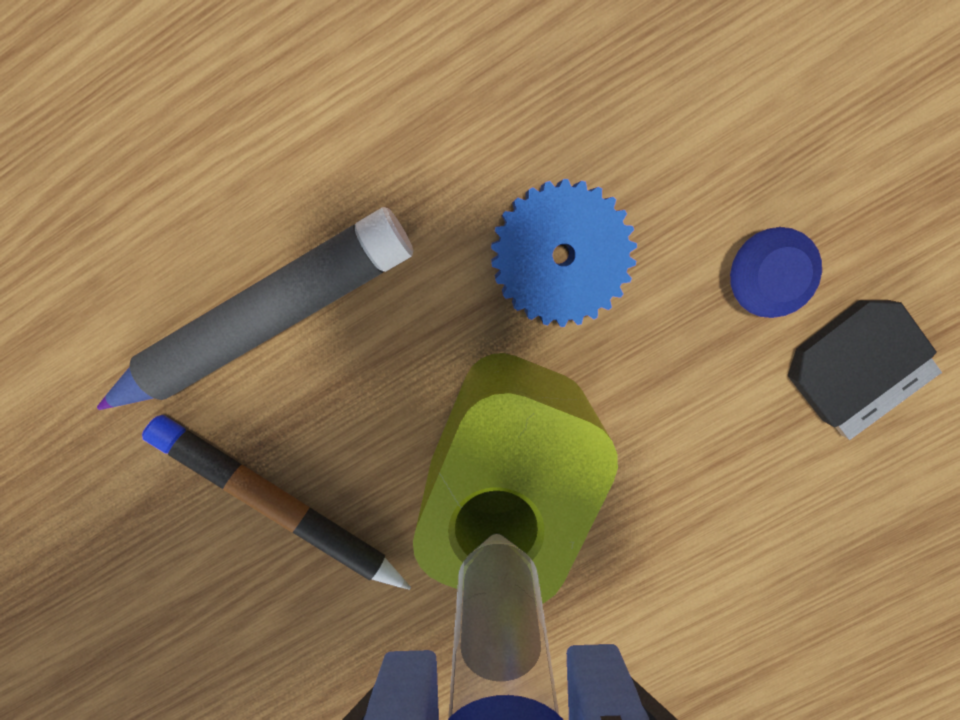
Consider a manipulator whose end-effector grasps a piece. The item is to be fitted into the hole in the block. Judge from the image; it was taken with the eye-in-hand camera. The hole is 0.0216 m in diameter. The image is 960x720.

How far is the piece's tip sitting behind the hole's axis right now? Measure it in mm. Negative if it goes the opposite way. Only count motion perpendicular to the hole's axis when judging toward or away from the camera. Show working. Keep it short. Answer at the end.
Leading end at (496,542), hole at (496,532)
Gap along the axis ≈ 2.4 mm
Pushed straight in, it lands at (496,537)
Its miss has a component of 5.3 px away from the viewer
Scale that way ≈ 3.53 px/mm
Offset = 5.3 / 3.53 = 1.5 mm
=> 1.5

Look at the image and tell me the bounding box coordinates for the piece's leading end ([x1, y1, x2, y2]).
[487, 534, 505, 550]

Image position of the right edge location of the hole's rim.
(538,530)

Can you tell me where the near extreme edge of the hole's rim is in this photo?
(494,493)

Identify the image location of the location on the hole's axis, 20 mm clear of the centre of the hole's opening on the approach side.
(498,577)

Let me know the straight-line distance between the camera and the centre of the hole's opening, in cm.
15.9 cm

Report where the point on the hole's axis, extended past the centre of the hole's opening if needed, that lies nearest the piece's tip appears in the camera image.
(496,536)

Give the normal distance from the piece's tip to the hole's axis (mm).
1.5 mm
